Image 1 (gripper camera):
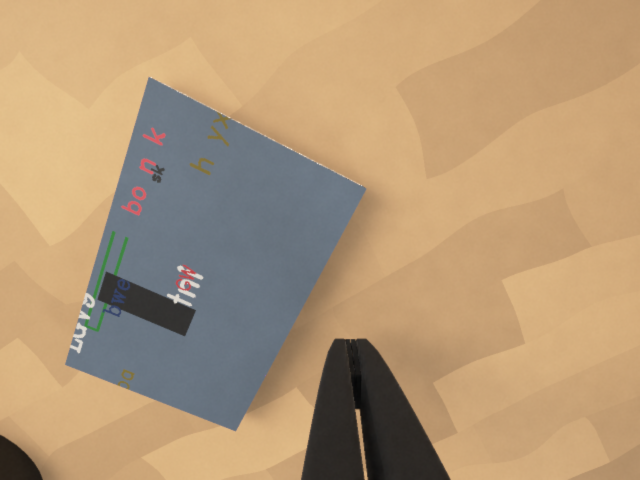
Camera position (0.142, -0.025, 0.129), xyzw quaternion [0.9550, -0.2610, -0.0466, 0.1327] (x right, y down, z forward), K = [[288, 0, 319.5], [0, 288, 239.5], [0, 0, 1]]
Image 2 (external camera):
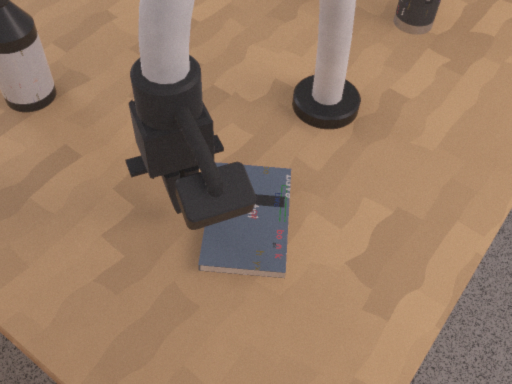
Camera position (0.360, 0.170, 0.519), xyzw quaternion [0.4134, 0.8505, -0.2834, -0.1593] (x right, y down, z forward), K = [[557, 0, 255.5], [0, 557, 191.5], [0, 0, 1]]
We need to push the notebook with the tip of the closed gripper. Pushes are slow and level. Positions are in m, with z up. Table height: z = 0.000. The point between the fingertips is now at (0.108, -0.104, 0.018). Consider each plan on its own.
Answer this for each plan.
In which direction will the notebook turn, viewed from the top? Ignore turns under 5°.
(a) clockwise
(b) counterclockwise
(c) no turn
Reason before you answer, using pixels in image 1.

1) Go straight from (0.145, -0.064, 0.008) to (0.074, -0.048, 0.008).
Center of mass: (205, 280)
Path: (376, 234) to (222, 280)
Looking along the push, its line passes 0.002 m left of the center of mass.
The fingertip meets that side 44° from head-on, so it slides along it, and the force ends up right of the center of mass.
That turns it counterclockwise.
Answer: b

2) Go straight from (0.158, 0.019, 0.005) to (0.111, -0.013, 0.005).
Center of mass: (205, 280)
Path: (302, 29) to (246, 171)
Looking along the push, its line passes 0.001 m right of the center of mass.
That leaves almost no lever to turn it.
Answer: c

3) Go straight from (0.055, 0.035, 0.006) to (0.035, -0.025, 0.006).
Center of mass: (205, 280)
Path: (70, 139) to (128, 278)
Looking along the push, its line passes 0.036 m right of the center of mass.
Pushing on the right turns it counterclockwise.
Answer: b
